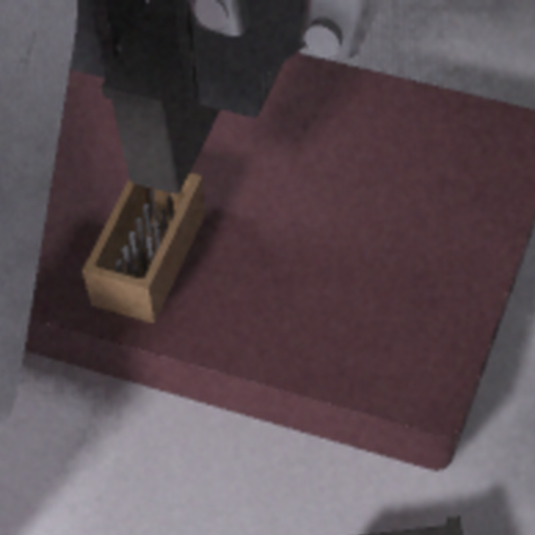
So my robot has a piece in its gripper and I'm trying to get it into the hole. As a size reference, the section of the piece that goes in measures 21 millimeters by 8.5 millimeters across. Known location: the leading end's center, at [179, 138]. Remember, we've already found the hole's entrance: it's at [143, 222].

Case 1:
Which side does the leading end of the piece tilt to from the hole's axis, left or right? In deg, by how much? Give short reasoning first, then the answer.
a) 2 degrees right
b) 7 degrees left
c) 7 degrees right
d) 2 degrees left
Leading end at [179, 138]
10 mm back along its center line: [170, 87]
If it were straight, that would be at [173, 86]
The difference has a component of 2.5 px left
At about 6.77 px/mm, that's 2.5 / 6.77 = 0.4 mm
Its upper end leans asin(0.4 / 10) = 2° that way, so its leading end points right
So: a
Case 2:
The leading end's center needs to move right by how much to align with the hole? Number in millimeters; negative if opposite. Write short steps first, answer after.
Leading end at [179, 138], hole at [143, 222]
Gap along the axis ≈ 11.5 mm
Pushed straight in, it lands at [186, 191]
Its miss has a component of 47.2 px right
Scale that way ≈ 6.14 px/mm
Offset = 47.2 / 6.14 = 7.7 mm
So: -7.7
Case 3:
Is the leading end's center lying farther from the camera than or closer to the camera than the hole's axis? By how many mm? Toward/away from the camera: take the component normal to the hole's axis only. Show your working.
Leading end at [179, 138], hole at [143, 222]
Gap along the axis ≈ 11.5 mm
Pushed straight in, it lands at [186, 191]
Its miss has a component of 24.8 px farther from the camera
Scale that way ≈ 4.86 px/mm
Offset = 24.8 / 4.86 = 5.1 mm
So: 5.1 mm farther
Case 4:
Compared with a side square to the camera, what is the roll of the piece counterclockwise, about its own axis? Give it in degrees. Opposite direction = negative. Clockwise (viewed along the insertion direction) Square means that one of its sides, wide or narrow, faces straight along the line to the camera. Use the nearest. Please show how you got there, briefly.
Across its leading end, its midline runs from [154, 131] to [204, 144]
Square to the camera, that would run from [152, 143] to [206, 133]
So it's rolled about 30° clockwise
So: -30
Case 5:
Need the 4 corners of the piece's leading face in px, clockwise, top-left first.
[179, 82], [229, 94], [179, 196], [128, 183]
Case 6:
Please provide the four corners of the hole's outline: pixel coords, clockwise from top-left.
[142, 167], [191, 180], [143, 280], [93, 266]
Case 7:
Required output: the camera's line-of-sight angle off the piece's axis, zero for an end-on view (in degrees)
44
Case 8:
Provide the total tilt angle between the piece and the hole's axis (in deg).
2
